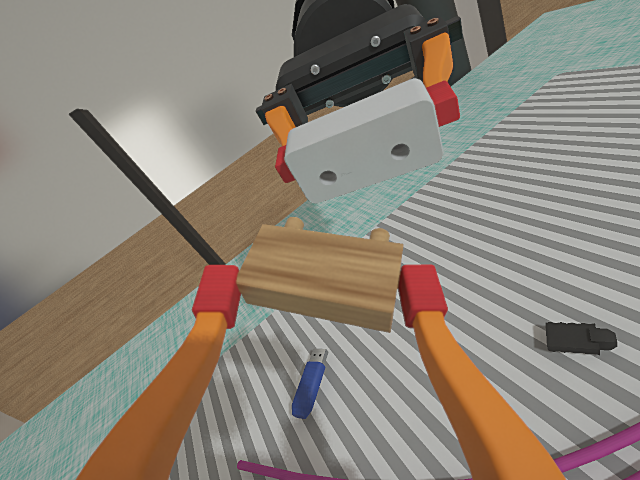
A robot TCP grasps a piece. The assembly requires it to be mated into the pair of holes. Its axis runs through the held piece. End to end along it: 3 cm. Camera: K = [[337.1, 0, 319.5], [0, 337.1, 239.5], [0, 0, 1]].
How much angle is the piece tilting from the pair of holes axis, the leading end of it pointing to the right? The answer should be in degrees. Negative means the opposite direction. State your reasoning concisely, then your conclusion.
Leading end at x=336, y=227
20 mm back along its center line: x=320, y=278
If it were straight, that would be at x=339, y=275
The difference has a component of 18.8 px to the left
At about 3.48 px/mm, that's 18.8 / 3.48 = 5.4 mm
Its back end leans asin(5.4 / 20) = 16° that way, so its leading end points to the right
So: +16

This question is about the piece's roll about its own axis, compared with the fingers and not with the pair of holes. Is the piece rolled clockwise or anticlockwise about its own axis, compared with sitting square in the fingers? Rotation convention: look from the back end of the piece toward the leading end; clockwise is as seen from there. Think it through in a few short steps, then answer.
Across its leading end, its midline runs from x=287, y=220 to x=389, y=234
Square in the fingers, that would run from x=287, y=217 to x=389, y=238
So it's rolled about 6° anticlockwise
So: anticlockwise

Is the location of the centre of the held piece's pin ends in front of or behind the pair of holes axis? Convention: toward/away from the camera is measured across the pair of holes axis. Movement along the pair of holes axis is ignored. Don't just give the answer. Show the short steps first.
Leading end at x=336, y=227, pair of holes at x=363, y=165
Gap along the axis ≈ 28.3 mm
Pushed straight in, it lands at x=334, y=176
Its miss has a component of 7.9 px away from the viewer
Scale that way ≈ 2.23 px/mm
Offset = 7.9 / 2.23 = 3.5 mm
So: behind

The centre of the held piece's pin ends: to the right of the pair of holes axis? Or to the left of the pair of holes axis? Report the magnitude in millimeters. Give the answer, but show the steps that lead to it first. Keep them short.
Leading end at x=336, y=227, pair of holes at x=363, y=165
Gap along the axis ≈ 28.3 mm
Pushed straight in, it lands at x=334, y=176
Its miss has a component of 29.2 px to the left
Scale that way ≈ 2.66 px/mm
Offset = 29.2 / 2.66 = 11.0 mm
So: left, 11.0 mm

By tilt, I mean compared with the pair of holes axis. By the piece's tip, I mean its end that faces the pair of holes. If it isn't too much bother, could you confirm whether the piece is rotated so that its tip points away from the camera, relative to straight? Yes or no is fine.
No

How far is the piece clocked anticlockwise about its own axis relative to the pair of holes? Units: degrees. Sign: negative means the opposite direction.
-19

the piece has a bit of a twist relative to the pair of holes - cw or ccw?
cw
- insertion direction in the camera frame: [0.01, -0.71, 0.70]
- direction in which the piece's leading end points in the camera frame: [0.26, -0.76, 0.59]
